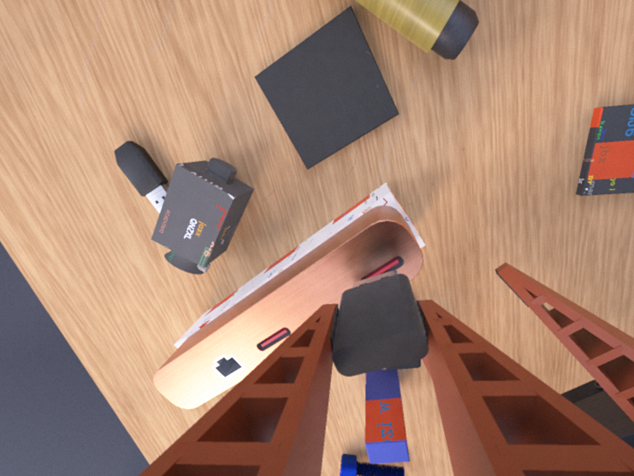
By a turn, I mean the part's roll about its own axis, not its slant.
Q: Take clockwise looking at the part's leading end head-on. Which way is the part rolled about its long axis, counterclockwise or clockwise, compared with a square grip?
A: clockwise
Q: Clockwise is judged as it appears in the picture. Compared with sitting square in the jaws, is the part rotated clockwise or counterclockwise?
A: counterclockwise
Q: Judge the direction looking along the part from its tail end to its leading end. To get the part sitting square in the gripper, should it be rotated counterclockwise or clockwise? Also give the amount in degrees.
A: clockwise, 16°
